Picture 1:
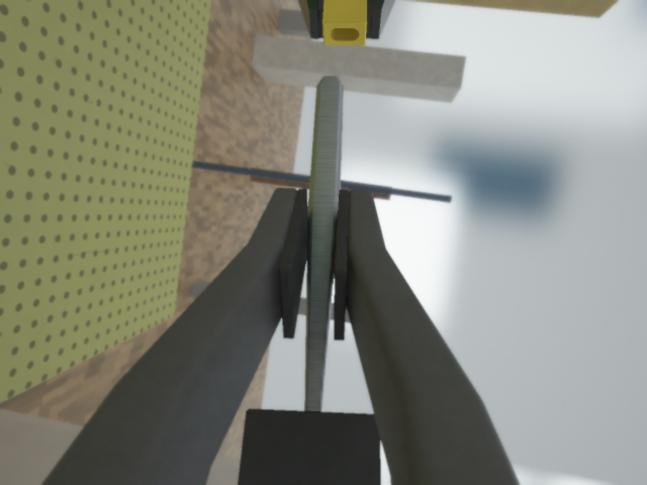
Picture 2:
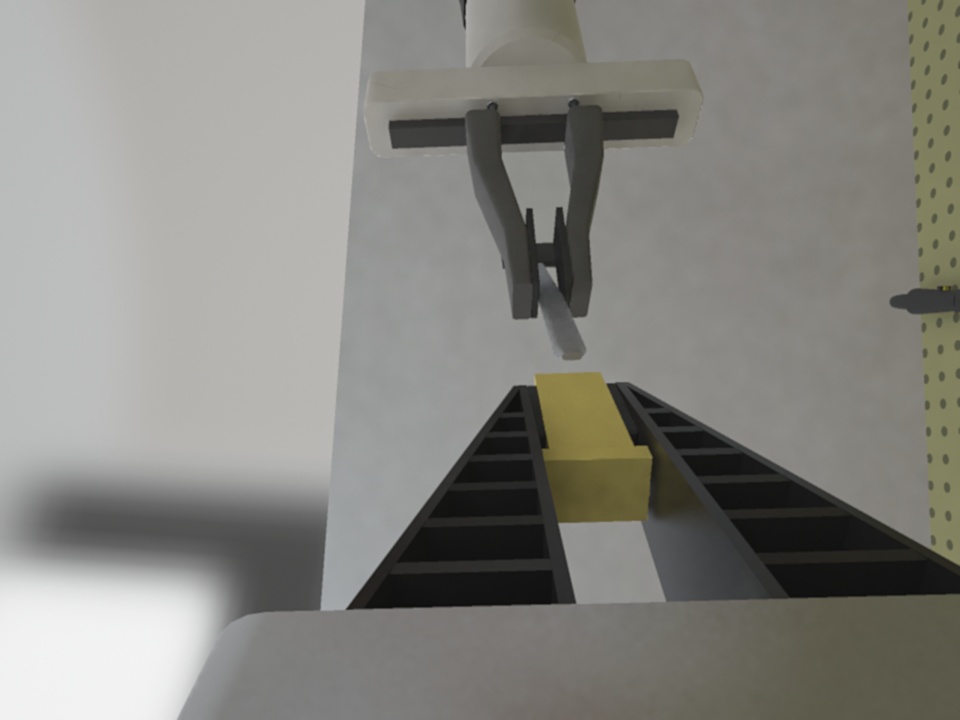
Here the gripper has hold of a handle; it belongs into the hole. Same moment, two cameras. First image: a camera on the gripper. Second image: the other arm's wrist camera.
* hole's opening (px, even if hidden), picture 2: (566, 391)
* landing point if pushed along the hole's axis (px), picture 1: (333, 33)

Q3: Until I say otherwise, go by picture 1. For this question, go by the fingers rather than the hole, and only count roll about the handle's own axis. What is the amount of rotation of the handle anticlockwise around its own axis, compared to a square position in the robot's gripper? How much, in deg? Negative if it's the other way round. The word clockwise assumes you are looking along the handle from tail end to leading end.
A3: 0
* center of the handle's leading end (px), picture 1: (330, 78)
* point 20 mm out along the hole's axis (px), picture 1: (343, 77)
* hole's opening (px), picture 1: (344, 34)
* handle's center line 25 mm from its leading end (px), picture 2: (560, 325)
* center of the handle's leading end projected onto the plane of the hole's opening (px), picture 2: (584, 390)
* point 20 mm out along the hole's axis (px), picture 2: (556, 358)
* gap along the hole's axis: 21 mm

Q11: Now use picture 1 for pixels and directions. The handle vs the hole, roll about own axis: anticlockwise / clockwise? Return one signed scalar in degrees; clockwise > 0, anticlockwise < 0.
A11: 0
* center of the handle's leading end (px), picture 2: (572, 356)
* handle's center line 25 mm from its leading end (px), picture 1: (327, 139)

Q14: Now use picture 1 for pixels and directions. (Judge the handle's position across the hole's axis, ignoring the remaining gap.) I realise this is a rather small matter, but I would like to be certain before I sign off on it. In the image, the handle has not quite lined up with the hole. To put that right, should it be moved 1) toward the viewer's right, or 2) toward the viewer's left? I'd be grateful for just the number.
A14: 1

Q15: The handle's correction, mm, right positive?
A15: 4 mm
